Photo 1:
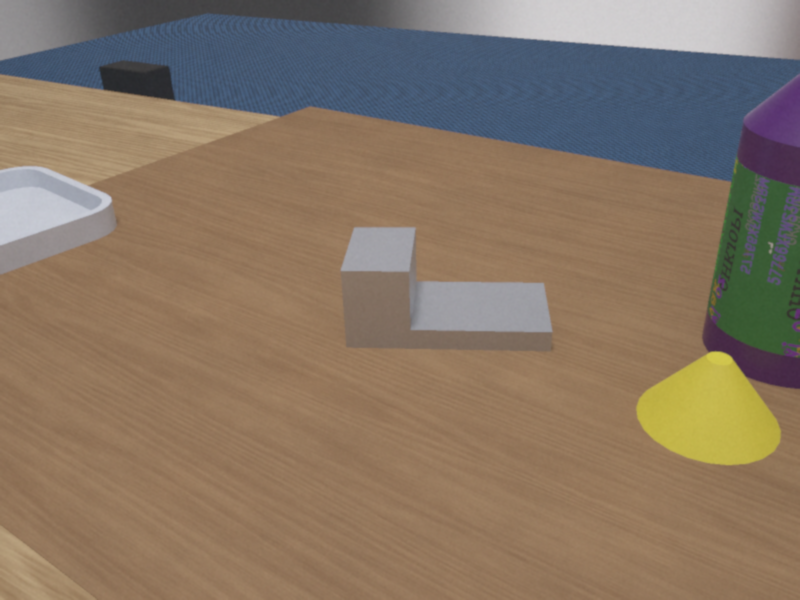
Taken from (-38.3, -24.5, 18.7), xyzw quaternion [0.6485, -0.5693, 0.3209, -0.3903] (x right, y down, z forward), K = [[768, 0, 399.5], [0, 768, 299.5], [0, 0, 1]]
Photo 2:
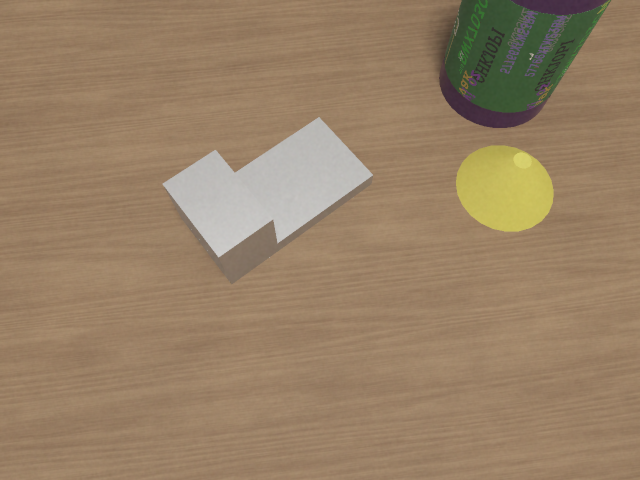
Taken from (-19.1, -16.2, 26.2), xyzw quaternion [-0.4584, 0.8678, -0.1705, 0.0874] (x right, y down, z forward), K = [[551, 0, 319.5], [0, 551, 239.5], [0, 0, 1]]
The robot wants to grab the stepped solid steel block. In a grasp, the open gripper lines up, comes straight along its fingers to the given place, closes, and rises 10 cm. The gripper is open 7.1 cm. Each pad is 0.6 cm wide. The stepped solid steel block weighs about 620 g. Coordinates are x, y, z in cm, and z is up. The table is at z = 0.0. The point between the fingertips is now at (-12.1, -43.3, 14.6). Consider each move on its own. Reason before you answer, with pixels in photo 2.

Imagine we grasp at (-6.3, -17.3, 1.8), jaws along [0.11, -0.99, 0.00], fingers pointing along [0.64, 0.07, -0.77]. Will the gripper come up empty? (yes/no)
Open fingertips: (124, 258) and (244, 172)
Their height above the table: 1.8 cm
Way in: clear.
The fingers overlap it by 3.0 cm from their tips.
Width at the pads: 2.8 cm
Once gripped, the pads press on it head-on.
Weight: about 620 g
Center of mass: (252, 205)
The pads can hold that.
Answer: no

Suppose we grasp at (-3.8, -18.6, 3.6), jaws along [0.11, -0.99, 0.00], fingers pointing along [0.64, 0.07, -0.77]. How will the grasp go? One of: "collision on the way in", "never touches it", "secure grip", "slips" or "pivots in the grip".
Open fingertips: (114, 187) and (237, 103)
Their height above the table: 3.6 cm
Way in: clear.
Between the pads: nothing. They close 0.6 cm to the side of it.
Answer: never touches it
